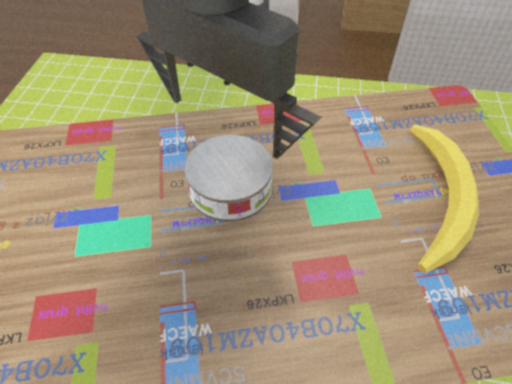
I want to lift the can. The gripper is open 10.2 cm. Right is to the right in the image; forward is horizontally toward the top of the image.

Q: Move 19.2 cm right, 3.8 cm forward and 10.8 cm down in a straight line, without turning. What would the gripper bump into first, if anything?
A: The banana
